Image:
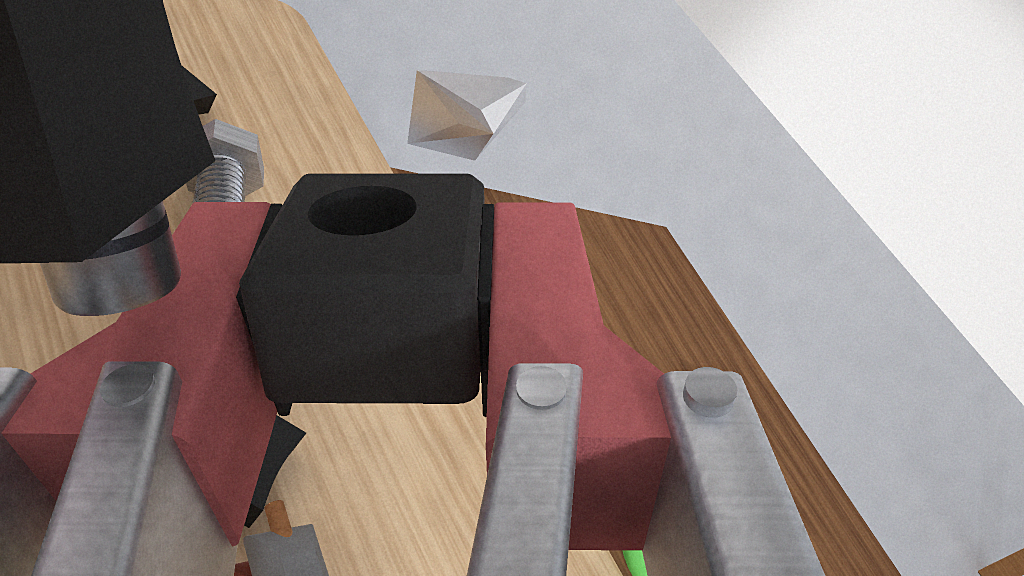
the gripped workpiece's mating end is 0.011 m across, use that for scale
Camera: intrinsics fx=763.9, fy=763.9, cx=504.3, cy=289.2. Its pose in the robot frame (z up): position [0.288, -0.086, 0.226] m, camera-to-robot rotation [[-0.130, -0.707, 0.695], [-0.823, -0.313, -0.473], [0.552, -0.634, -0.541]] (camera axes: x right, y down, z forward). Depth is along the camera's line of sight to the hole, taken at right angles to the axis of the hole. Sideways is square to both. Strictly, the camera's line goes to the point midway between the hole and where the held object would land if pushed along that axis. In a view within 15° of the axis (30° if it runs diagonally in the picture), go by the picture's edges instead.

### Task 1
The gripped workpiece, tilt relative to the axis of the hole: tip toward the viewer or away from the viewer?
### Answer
Toward

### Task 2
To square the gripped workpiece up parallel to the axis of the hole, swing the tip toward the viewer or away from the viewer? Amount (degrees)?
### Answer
Away, 7°

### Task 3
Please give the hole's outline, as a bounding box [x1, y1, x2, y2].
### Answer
[307, 185, 416, 235]

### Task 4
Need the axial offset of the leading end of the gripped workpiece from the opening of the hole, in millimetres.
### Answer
1.8 mm

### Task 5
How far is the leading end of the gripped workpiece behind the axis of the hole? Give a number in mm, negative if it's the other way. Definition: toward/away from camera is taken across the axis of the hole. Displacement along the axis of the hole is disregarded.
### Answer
-11.5

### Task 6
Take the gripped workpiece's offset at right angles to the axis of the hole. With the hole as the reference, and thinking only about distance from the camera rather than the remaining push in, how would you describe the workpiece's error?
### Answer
Closer to the camera than the target

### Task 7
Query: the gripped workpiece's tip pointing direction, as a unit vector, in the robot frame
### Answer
[-0.33, -0.53, -0.78]

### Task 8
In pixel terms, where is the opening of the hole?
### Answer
(362, 209)

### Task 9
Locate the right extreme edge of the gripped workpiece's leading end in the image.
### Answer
(179, 278)

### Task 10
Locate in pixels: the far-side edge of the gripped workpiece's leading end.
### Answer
(124, 268)

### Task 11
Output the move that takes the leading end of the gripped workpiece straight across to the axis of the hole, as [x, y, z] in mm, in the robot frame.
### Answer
[16.6, -20.3, 8.7]

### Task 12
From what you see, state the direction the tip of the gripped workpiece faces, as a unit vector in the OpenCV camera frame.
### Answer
[0.04, 0.89, 0.45]

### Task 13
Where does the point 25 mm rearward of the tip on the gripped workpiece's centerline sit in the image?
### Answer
(35, 5)

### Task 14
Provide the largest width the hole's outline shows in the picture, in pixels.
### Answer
109 px

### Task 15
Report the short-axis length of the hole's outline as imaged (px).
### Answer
49 px

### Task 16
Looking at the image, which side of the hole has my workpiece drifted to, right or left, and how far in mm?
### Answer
Left, 25.1 mm

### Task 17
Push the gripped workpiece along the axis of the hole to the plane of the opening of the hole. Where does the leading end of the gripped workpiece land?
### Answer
(125, 305)

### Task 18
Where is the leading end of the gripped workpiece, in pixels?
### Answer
(120, 289)

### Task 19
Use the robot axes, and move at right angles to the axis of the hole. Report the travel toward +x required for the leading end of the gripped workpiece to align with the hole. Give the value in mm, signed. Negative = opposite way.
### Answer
16.6
